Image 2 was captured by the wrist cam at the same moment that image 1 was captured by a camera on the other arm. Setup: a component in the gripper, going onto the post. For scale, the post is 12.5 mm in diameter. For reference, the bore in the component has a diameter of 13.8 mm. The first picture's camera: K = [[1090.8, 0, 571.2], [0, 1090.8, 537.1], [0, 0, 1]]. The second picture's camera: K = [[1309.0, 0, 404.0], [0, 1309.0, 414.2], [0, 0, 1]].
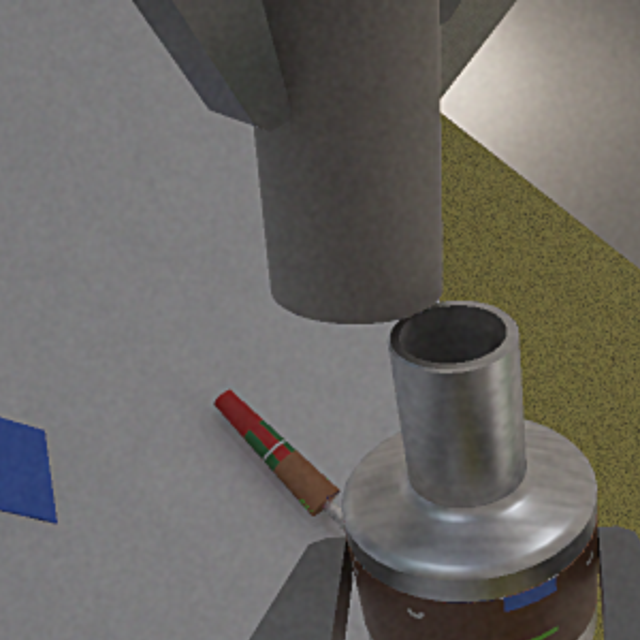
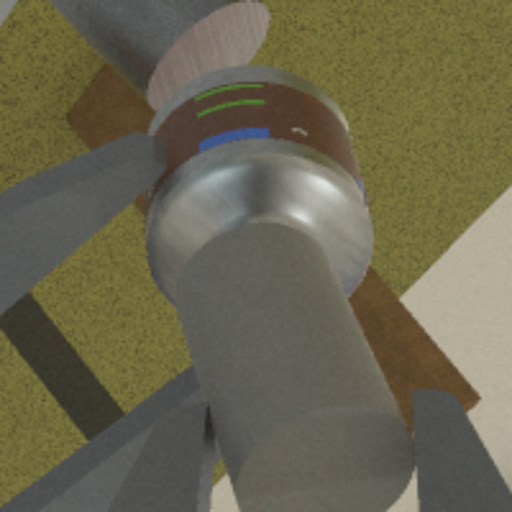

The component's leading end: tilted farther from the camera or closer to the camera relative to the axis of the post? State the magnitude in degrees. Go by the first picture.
closer, 7 degrees

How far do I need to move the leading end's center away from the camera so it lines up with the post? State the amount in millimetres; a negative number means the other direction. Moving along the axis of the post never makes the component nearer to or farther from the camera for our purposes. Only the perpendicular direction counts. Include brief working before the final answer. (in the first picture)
The first picture: leading end at (358, 291), post at (453, 333)
The second picture: leading end at (254, 289), post at (275, 357)
Let g be the gap along the axis, d the offset away from the first picture's camera, and s the offset to the right in the first picture
s ≈ -8.5 mm
In the first picture it looks 4.9 mm out along the axis: 0.85 g + 0.53 d + 0.02 s = 4.9
In the second picture it looks -7.3 mm out along the axis: 0.67 g - 0.54 d + 0.5 s = -7.3
Solving: g = 1.4 mm, d = 7.4 mm
Final answer: -7.4

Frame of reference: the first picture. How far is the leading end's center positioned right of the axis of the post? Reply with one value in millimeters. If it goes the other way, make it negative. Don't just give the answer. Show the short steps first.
Leading end at (358, 291), post at (453, 333)
Gap along the axis ≈ 1.4 mm
Pushed straight on, it lands at (360, 303)
Its miss has a component of 88.1 px left
Scale that way ≈ 10.37 px/mm
Offset = 88.1 / 10.37 = 8.5 mm
Final answer: -8.5

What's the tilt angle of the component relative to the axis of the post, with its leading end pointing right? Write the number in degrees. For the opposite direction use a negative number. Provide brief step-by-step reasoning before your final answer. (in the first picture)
Leading end at (358, 291)
20 mm back along its center line: (345, 74)
If it were straight, that would be at (323, 84)
The difference has a component of 22.9 px right
At about 11.68 px/mm, that's 22.9 / 11.68 = 2.0 mm
Its back end leans asin(2.0 / 20) = 6° that way, so its leading end points left
Final answer: -6
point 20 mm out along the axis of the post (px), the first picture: (431, 125)
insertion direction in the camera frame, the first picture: [0.02, 0.73, 0.68]
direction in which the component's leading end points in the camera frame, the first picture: [-0.06, 0.82, 0.57]
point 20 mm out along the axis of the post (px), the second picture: (293, 491)
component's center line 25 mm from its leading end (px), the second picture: (317, 451)
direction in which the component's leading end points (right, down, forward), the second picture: [-0.31, -0.65, 0.69]
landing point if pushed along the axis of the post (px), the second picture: (253, 280)

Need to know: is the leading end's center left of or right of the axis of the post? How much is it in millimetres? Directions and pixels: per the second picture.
left, 1.4 mm

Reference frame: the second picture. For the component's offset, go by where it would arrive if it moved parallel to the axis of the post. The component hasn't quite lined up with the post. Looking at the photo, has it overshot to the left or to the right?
It has overshot to the left.

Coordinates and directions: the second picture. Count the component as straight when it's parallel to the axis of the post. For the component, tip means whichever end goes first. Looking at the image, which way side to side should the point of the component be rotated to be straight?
Right

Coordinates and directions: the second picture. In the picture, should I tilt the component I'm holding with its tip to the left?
No
